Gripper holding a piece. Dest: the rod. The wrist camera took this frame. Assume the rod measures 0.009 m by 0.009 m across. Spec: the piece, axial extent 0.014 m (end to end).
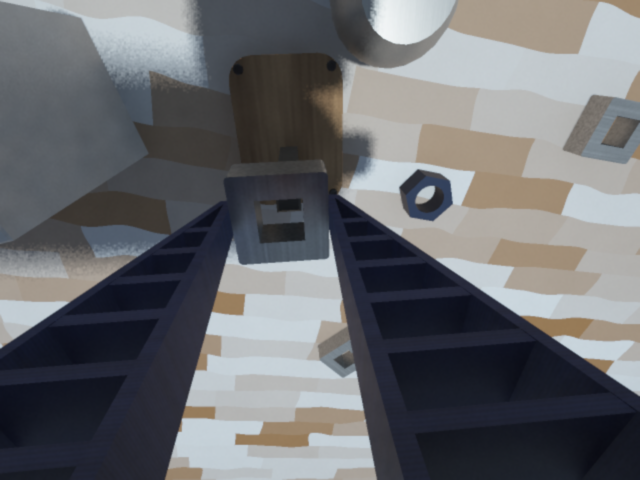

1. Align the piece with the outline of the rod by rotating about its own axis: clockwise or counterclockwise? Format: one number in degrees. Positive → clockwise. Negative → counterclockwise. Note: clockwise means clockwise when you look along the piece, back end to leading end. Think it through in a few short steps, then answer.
Across its leading end, its midline runs from (238, 207) to (324, 201)
Matched to the rod, that would run from (238, 207) to (324, 201)
So it's rolled about 0°
Final answer: 0

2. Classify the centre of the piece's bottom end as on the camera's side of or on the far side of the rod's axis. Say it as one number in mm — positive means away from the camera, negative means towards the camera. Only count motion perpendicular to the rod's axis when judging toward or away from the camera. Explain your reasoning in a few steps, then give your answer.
Leading end at (281, 204), rod at (288, 201)
Gap along the axis ≈ 1.2 mm
Pushed straight on, it lands at (281, 203)
Its miss has a component of 2.4 px away from the camera
Scale that way ≈ 2.6 px/mm
Offset = 2.4 / 2.6 = 0.9 mm
Final answer: 0.9
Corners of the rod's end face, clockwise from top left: (277, 192), (297, 191), (299, 209), (279, 210)
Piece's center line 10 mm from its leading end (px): (280, 216)
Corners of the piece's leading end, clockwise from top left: (230, 164), (323, 159), (325, 239), (244, 244)
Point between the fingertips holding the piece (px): (281, 208)
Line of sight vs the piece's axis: 23°
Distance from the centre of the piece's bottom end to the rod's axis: 2.5 mm
